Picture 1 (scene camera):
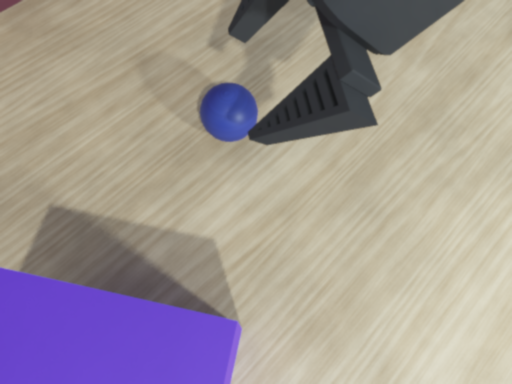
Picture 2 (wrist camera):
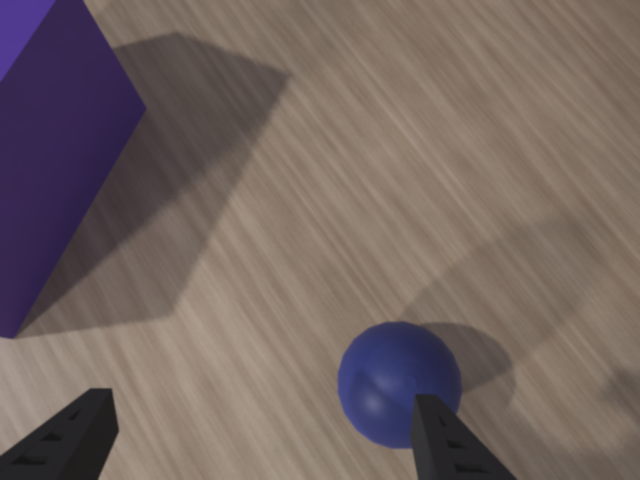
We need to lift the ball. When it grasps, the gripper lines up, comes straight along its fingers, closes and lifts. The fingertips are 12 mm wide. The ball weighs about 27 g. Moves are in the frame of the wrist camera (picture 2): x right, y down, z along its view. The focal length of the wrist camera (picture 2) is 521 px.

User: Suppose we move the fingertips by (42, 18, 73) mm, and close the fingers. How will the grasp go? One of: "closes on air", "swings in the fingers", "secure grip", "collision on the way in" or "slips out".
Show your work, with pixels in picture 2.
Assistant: Open fingertips: (315, 393) and (493, 396)
Their height above the table: 26 mm
Way in: clear.
The fingers overlap it by 17 mm from their tips.
Width at the pads: 42 mm
Once gripped, the pads press on it about 15° from head-on.
Weight: about 27 g
Center of mass: (398, 383)
The pads can hold that.
Answer: secure grip

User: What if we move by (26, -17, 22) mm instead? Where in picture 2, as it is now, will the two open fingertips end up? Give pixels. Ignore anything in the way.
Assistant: (252, 314) and (498, 319)

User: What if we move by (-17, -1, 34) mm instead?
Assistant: (102, 365) and (329, 369)
